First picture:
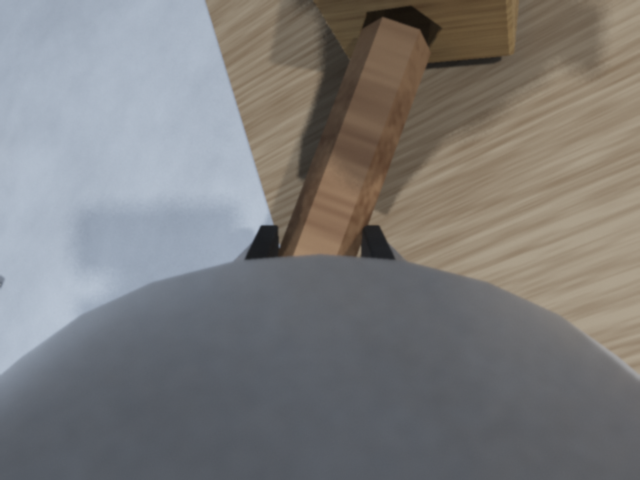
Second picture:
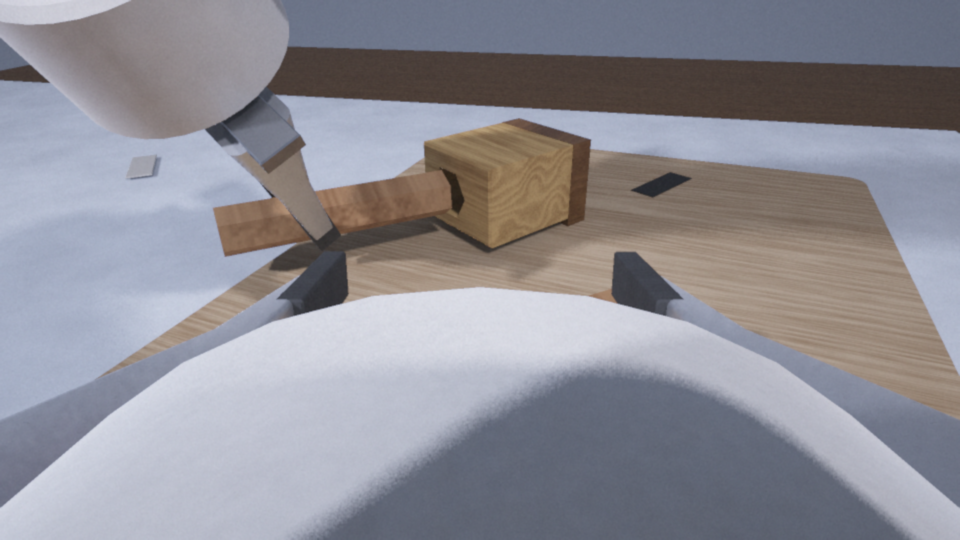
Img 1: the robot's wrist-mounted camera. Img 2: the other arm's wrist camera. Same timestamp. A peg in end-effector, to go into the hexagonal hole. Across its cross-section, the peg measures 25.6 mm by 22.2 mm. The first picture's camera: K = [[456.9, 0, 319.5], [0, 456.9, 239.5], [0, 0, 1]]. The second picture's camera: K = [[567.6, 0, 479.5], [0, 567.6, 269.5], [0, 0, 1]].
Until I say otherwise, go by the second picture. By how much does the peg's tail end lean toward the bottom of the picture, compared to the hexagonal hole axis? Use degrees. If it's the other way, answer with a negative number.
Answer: -6
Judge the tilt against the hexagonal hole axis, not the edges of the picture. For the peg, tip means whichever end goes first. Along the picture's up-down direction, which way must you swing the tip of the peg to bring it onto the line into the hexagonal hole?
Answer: Upward
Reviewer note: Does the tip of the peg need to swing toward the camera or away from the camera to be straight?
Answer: The tip needs to swing 11° away from the camera.
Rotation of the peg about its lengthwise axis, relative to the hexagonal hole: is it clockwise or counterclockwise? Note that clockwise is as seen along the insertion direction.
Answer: Clockwise
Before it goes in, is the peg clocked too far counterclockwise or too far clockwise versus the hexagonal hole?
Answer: clockwise
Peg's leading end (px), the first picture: (396, 40)
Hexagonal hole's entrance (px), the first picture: (398, 33)
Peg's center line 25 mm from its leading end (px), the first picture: (372, 106)
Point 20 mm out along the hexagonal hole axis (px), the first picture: (391, 85)
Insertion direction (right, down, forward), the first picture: [0.15, -0.98, 0.15]
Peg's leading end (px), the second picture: (443, 192)
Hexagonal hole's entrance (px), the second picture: (448, 192)
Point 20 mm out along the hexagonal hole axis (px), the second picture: (419, 201)
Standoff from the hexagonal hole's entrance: 3.7 mm
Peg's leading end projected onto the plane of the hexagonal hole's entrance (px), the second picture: (448, 190)
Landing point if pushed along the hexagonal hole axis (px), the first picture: (397, 31)
